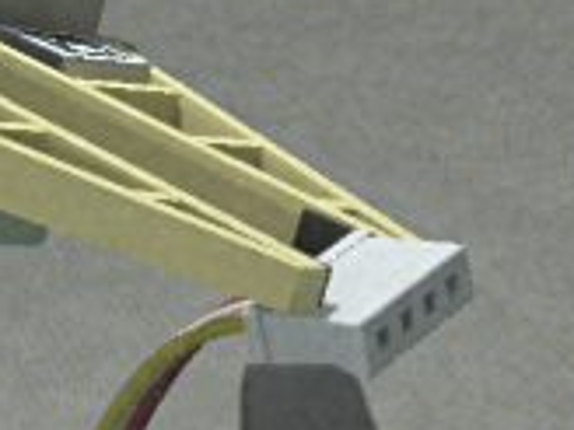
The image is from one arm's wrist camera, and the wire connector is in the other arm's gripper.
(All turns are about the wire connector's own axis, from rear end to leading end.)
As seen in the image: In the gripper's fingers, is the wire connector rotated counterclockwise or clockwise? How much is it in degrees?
Counterclockwise, 26 degrees

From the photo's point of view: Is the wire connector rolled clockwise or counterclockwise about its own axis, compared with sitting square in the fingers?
Counterclockwise

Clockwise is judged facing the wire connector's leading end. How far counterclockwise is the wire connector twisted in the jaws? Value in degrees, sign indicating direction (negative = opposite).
26

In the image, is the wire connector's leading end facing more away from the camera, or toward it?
Toward
